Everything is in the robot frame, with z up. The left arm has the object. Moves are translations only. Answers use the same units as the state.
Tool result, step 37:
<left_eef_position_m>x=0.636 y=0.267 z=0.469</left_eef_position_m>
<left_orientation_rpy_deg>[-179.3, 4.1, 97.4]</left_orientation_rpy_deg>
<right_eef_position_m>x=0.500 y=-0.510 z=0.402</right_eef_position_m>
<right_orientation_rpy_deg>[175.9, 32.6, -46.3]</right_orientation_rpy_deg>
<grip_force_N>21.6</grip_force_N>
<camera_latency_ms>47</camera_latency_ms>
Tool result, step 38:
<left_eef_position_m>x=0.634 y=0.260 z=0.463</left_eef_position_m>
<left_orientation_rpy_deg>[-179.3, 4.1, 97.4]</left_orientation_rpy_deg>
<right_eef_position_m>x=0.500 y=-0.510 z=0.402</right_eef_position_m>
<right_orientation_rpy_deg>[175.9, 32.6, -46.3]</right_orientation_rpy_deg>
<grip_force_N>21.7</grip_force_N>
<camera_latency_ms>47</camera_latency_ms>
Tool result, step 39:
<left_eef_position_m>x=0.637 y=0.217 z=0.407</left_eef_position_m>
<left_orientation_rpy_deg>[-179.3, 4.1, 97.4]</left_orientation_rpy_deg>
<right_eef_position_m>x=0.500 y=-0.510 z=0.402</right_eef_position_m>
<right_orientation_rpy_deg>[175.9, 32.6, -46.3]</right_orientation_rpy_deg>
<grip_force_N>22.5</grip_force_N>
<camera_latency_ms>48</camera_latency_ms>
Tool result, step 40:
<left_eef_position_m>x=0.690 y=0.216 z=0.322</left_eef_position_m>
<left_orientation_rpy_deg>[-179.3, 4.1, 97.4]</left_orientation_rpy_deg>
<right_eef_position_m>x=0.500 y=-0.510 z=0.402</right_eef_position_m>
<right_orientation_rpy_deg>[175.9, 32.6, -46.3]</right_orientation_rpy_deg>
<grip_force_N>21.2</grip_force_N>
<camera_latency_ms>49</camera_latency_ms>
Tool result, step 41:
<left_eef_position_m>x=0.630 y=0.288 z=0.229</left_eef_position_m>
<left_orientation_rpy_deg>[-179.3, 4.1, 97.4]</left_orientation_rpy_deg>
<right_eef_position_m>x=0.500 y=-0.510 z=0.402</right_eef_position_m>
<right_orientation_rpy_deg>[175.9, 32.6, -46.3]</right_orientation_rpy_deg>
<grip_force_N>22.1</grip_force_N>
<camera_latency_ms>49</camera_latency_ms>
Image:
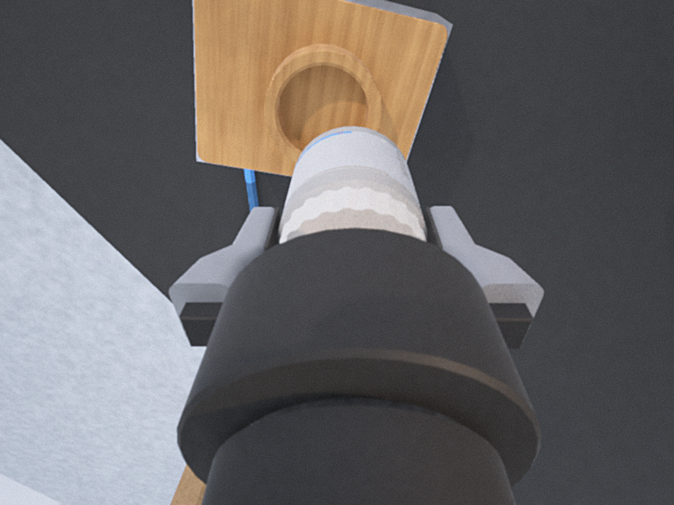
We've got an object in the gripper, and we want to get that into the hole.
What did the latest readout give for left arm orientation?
[-179.3, 4.1, 97.4]
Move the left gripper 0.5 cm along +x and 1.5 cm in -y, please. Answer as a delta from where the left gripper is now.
x=0.005 y=-0.015 z=0.000
